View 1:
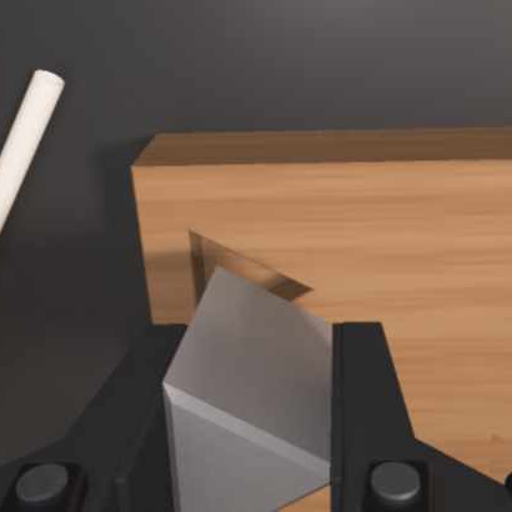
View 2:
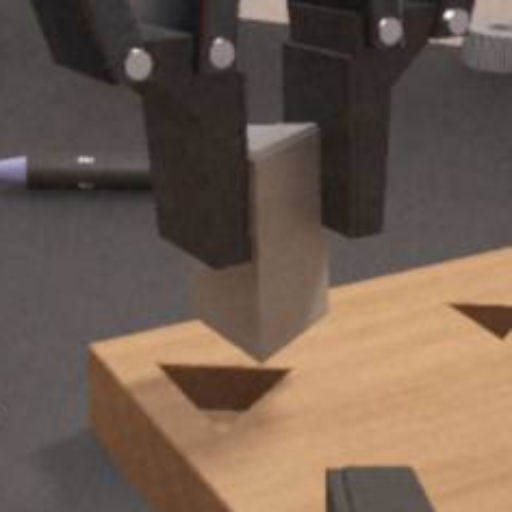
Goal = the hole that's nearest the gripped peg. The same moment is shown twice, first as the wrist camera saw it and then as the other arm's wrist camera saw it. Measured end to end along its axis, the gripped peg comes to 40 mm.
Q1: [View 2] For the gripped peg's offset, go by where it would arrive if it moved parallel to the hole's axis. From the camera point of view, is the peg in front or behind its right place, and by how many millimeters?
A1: Behind, 2 mm
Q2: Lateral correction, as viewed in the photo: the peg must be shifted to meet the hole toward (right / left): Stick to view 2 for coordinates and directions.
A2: Left
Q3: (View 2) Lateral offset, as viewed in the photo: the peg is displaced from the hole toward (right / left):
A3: Right
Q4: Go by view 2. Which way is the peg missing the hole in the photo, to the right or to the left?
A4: It's missing it to the right.
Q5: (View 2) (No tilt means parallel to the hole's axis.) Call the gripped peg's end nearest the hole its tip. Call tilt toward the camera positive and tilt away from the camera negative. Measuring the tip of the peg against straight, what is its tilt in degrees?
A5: +6°
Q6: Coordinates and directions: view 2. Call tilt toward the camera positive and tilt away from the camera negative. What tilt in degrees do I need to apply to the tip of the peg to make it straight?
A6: -6°
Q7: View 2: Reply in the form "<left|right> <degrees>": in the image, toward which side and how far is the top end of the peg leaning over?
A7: left 4
